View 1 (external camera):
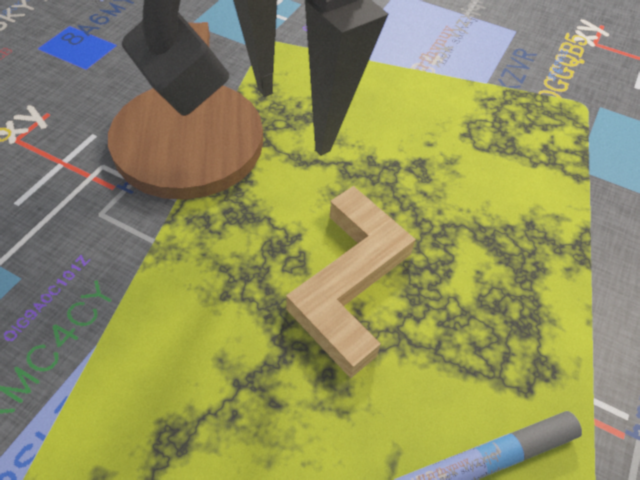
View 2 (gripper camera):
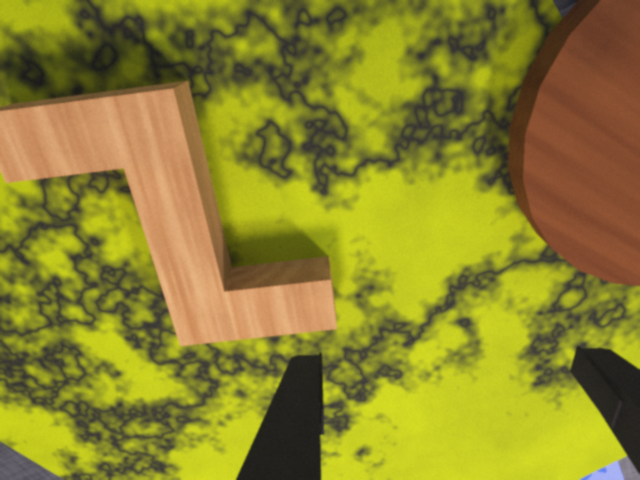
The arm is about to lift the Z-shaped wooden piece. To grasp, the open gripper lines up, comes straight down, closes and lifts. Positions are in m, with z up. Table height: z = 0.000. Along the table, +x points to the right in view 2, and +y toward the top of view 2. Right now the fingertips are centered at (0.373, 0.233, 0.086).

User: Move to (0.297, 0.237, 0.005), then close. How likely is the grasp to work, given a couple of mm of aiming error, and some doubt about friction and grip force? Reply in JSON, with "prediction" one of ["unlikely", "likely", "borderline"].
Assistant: {"prediction": "likely"}

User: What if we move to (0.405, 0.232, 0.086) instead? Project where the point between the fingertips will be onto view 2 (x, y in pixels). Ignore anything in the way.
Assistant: (577, 363)

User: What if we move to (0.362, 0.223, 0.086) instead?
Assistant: (397, 392)
